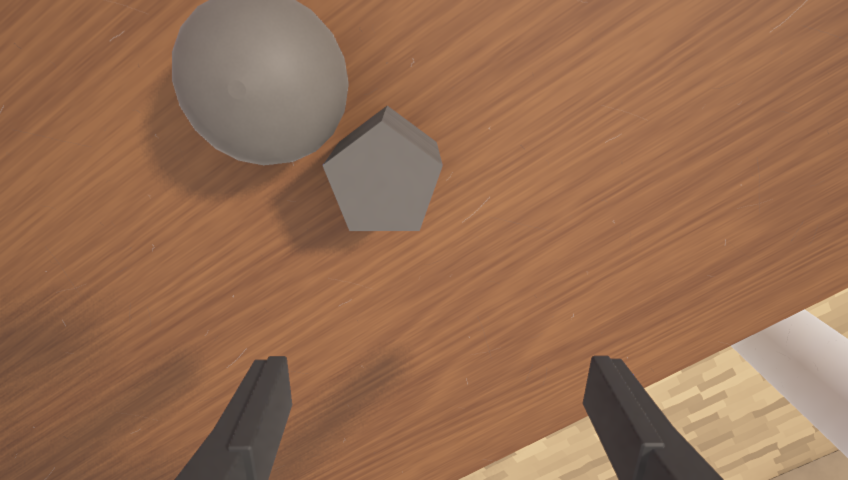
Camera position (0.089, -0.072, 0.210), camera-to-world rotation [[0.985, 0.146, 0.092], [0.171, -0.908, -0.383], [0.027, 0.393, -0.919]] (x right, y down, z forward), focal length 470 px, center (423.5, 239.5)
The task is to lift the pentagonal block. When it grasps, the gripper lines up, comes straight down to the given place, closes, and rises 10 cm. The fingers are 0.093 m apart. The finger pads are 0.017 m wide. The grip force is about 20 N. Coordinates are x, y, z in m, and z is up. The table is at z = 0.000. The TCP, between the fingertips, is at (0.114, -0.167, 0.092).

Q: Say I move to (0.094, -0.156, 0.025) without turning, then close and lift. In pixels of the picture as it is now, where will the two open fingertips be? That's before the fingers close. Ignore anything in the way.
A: (282, 251) and (498, 252)

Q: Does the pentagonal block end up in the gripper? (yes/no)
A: no
